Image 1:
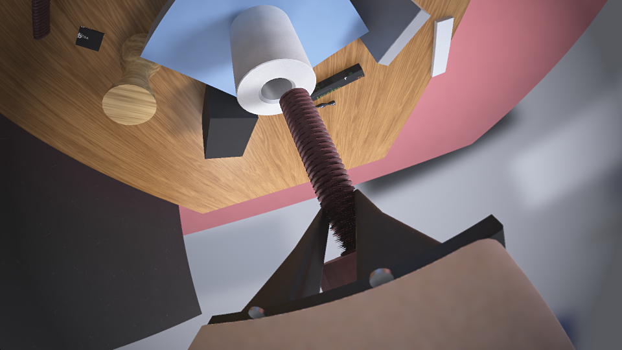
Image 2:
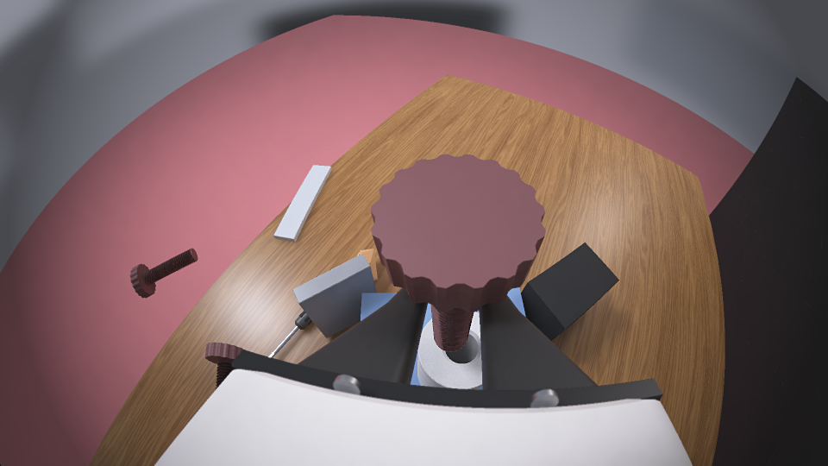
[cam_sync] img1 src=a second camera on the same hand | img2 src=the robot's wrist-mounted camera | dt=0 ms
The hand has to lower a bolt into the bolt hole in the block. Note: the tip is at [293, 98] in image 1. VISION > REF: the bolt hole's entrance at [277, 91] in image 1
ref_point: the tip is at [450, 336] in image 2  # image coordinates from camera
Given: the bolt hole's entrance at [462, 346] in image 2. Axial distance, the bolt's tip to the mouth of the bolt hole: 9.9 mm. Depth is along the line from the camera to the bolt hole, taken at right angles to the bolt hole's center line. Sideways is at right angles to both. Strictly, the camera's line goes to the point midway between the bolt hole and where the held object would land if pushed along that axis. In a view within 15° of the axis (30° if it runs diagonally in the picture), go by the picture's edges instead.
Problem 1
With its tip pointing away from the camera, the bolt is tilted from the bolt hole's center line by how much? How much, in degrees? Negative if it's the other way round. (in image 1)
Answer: 2.2
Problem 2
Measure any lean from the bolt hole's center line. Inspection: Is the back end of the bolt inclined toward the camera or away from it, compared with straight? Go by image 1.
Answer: The back end is inclined 2.2° toward the camera.
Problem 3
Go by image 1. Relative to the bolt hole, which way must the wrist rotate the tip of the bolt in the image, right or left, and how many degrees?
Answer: Right, 4.1 degrees
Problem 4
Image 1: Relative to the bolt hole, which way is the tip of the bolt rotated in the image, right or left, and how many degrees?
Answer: Left, 4.1 degrees
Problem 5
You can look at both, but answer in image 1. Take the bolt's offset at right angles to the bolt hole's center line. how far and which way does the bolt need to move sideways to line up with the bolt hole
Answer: 8.7 mm left
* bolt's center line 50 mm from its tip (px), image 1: [324, 167]
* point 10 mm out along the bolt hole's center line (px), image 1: [280, 103]
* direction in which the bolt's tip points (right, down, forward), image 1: [-0.36, -0.86, 0.36]
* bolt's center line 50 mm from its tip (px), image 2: [453, 301]
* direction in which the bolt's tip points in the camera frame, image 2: [0.06, 0.62, 0.78]
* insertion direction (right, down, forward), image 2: [-0.02, 0.63, 0.78]
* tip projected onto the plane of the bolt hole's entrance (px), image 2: [449, 341]
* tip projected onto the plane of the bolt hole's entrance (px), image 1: [290, 87]
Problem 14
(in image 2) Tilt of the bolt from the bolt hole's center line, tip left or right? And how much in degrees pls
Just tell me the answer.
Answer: right, 4.2 deg
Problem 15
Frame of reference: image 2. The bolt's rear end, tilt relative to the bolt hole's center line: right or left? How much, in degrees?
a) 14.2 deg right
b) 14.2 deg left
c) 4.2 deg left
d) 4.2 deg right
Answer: c
